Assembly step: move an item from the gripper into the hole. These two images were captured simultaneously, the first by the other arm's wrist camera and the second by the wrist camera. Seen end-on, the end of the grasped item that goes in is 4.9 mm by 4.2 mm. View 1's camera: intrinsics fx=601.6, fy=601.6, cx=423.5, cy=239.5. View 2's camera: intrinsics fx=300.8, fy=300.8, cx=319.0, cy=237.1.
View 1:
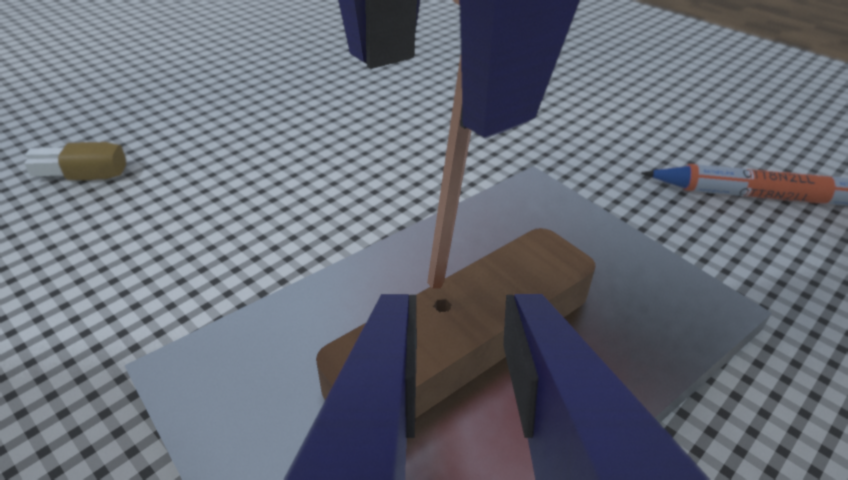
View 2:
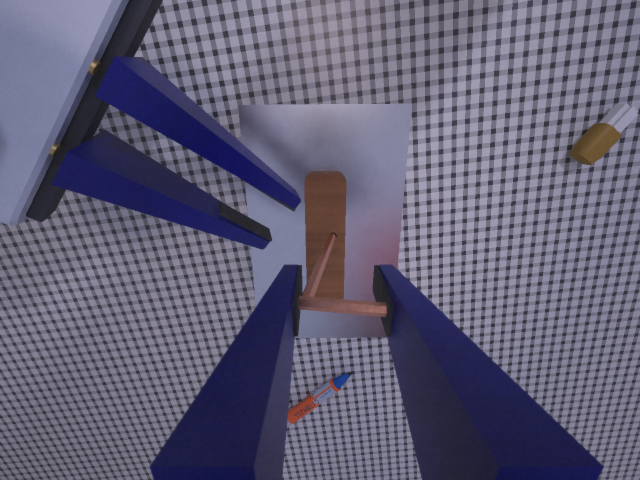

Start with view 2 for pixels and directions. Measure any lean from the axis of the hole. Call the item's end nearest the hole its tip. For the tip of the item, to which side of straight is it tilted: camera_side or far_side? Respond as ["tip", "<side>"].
["tip", "far_side"]

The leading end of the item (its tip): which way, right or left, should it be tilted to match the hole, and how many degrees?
Left, 9°

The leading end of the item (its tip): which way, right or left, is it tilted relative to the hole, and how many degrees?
Right, 9°

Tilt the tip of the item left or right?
Left

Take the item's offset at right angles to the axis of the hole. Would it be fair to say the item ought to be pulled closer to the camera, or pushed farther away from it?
pushed
